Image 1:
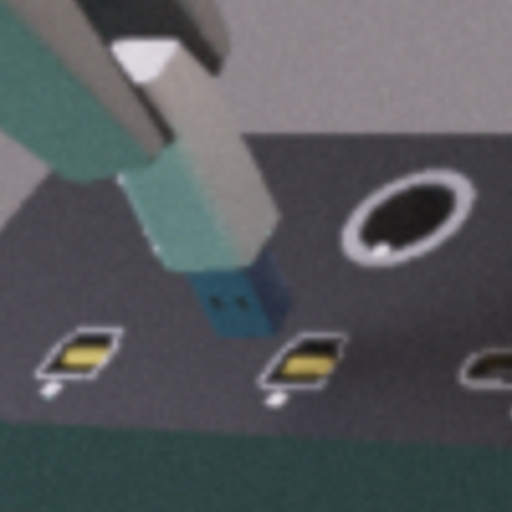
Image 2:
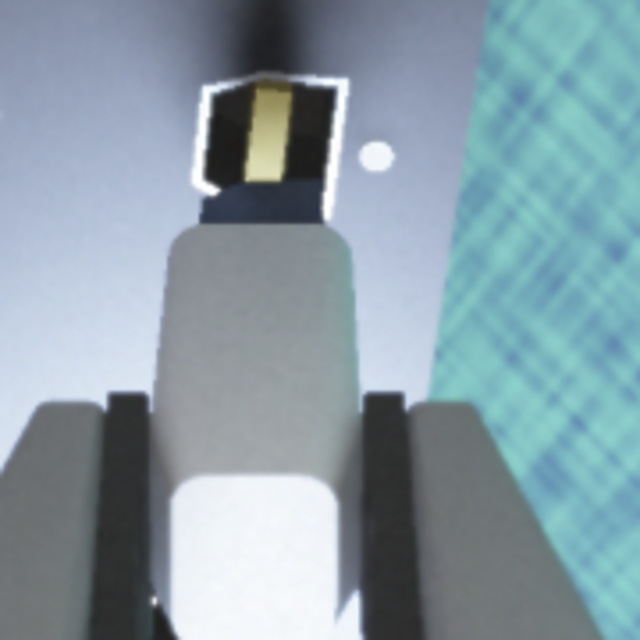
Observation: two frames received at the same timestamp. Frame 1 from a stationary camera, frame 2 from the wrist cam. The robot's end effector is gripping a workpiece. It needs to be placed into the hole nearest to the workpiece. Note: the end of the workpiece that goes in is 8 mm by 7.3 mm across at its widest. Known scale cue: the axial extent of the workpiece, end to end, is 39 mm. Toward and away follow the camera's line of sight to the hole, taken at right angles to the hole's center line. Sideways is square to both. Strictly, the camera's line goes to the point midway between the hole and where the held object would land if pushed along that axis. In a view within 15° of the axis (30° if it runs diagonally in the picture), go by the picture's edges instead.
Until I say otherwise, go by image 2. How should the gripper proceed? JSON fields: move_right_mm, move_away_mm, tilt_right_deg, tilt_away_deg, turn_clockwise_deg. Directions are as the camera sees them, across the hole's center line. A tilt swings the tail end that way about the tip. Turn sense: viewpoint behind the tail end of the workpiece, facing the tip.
{"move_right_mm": 0.4, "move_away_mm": -3.3, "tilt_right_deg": 1, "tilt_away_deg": 3, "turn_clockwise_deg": 6}
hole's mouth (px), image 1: x=306, y=360
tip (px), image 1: x=260, y=317
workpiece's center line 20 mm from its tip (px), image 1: x=197, y=191
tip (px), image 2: x=262, y=240
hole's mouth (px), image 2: x=268, y=143
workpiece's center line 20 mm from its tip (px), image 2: x=258, y=383
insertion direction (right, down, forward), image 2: [0.00, -0.41, 0.91]
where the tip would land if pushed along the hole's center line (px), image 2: x=261, y=190
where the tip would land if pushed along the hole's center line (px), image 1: x=285, y=359
